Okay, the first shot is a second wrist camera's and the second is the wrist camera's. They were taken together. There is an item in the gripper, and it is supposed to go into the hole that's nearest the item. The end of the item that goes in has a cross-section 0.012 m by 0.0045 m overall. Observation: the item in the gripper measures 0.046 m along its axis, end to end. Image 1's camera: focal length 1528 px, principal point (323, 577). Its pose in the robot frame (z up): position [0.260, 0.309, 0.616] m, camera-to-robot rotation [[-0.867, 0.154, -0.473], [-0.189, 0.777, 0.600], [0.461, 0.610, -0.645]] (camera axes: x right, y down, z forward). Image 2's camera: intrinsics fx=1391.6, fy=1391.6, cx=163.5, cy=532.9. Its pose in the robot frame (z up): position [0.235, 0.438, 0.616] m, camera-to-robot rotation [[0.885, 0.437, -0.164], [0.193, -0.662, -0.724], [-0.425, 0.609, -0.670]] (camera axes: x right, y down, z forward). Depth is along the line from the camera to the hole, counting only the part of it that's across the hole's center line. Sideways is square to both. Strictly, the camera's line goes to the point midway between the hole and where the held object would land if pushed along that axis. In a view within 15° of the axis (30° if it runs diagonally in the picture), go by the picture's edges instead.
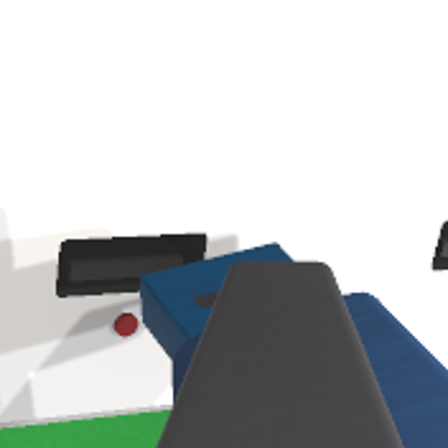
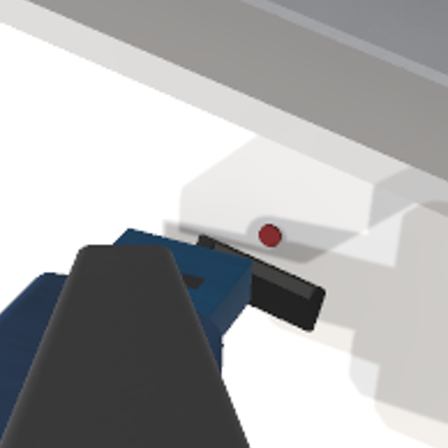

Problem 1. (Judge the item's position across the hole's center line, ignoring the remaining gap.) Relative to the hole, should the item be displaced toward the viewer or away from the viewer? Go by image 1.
Toward the viewer
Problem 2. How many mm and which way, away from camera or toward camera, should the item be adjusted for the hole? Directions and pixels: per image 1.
4.3 mm toward the camera.
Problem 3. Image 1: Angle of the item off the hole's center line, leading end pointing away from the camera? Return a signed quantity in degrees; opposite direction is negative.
0
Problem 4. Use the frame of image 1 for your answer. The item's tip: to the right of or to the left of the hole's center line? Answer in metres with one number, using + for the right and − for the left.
+0.0039
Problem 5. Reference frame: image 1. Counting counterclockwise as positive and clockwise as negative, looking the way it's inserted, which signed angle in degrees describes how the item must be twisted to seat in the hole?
-11°
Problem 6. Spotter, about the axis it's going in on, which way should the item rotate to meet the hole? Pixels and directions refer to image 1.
Clockwise
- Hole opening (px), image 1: (132, 264)
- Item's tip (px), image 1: (209, 281)
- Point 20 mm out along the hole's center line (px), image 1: (240, 400)
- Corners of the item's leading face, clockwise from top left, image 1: (137, 274), (277, 239), (277, 288), (141, 323)
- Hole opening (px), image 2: (256, 283)
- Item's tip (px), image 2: (189, 264)
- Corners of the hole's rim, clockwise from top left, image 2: (199, 232), (327, 290), (312, 333), (188, 277)
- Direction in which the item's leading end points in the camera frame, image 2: [0.42, -0.61, 0.67]
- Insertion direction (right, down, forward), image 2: [0.42, -0.61, 0.67]
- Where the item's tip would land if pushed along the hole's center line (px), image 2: (200, 251)
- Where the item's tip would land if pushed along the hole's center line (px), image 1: (197, 267)
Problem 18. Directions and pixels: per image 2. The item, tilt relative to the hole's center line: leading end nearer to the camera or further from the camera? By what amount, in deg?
0°
